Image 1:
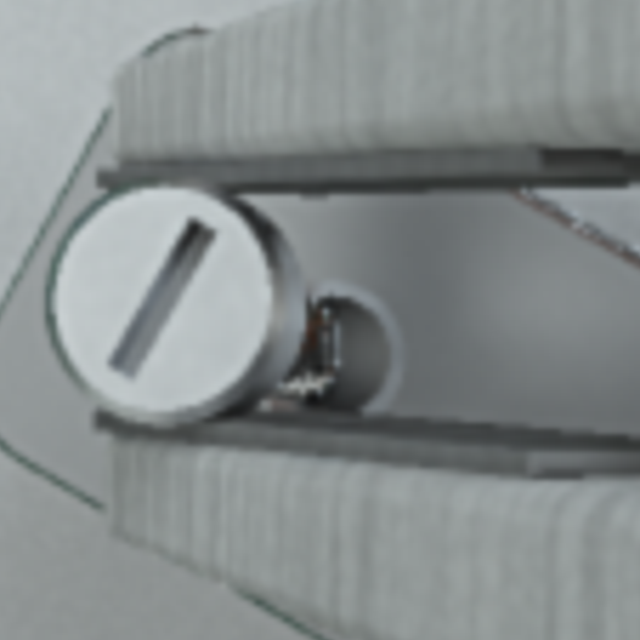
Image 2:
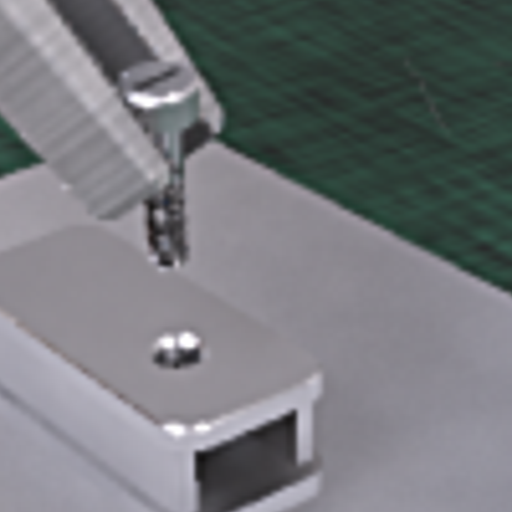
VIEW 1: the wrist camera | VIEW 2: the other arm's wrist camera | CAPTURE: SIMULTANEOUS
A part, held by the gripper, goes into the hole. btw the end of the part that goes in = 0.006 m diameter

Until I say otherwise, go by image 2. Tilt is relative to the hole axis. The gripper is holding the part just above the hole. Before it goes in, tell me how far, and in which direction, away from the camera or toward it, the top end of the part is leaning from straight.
6 degrees, toward the camera
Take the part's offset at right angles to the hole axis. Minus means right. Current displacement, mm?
1 mm
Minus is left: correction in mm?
1 mm
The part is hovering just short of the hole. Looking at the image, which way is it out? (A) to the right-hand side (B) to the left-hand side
B
